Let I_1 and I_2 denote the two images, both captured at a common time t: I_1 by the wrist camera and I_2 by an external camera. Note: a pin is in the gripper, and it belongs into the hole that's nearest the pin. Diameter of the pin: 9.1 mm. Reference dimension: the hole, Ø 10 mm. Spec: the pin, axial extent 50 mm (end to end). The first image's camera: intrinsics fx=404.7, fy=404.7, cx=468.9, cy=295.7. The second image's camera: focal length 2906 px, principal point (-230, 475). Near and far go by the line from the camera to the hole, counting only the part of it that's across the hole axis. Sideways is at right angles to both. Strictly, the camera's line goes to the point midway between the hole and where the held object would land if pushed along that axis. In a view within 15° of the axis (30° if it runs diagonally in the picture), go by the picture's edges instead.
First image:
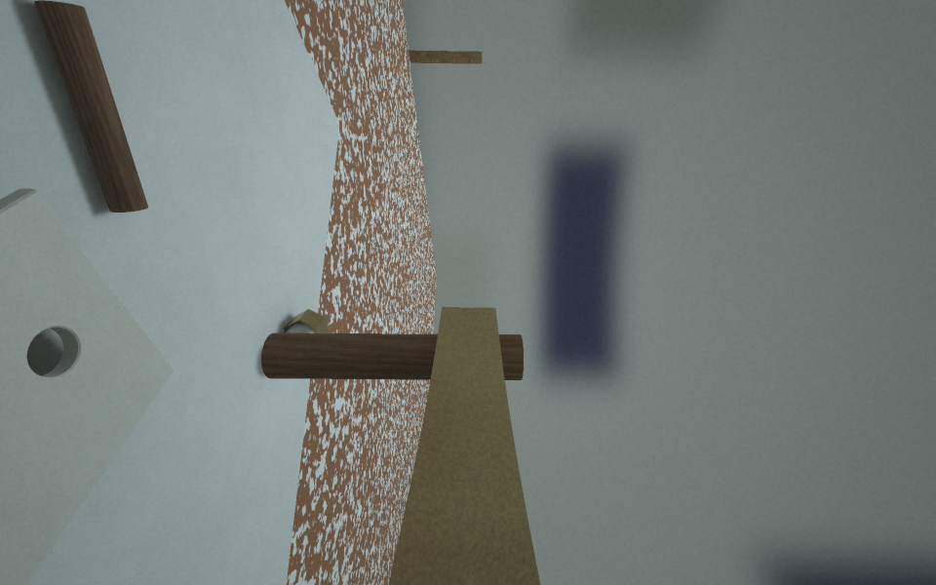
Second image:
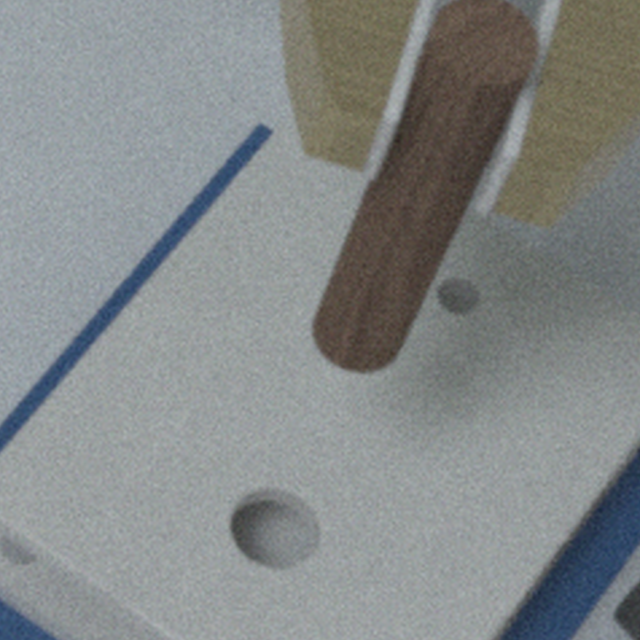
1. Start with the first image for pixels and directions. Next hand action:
It's lined up and straight, so slide it straight in.
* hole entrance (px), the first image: (55, 352)
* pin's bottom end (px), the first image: (272, 355)
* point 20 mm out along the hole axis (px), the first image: (155, 353)
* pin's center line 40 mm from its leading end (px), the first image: (472, 356)
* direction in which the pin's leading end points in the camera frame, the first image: [-1.00, -0.01, 0.00]
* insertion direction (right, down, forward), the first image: [-1.00, -0.01, 0.00]
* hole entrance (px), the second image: (276, 526)
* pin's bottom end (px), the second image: (357, 332)
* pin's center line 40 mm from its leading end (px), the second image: (456, 105)
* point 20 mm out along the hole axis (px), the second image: (310, 444)
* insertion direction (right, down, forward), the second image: [-0.03, 0.45, 0.89]
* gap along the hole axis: 43.7 mm
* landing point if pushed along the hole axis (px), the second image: (276, 526)
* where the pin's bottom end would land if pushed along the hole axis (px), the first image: (55, 352)
